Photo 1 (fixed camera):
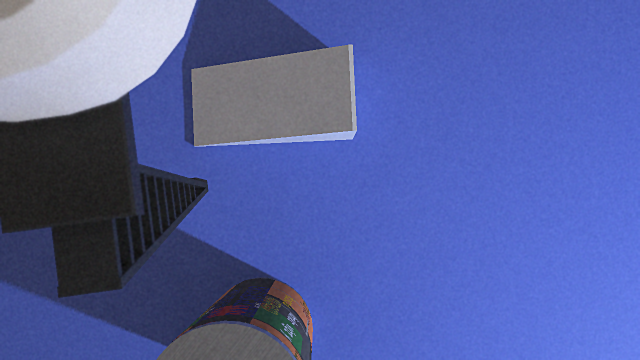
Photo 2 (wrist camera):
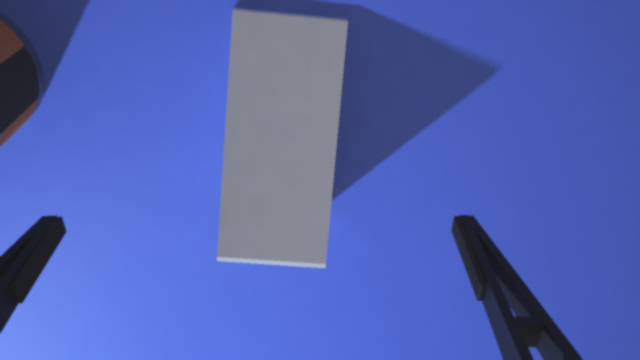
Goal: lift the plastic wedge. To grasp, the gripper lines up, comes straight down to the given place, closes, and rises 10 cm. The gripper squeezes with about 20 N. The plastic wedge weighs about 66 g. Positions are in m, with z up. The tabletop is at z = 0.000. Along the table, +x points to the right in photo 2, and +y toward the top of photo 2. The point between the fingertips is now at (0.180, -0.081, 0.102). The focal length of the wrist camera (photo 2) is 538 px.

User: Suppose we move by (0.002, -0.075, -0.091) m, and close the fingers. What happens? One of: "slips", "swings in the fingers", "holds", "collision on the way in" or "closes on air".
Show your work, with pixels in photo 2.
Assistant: Open fingertips: (194, 236) and (385, 235)
Their height above the table: 0.011 m
Way in: clear.
Between the pads: nothing. They close 0.005 m to the side of it.
Answer: closes on air
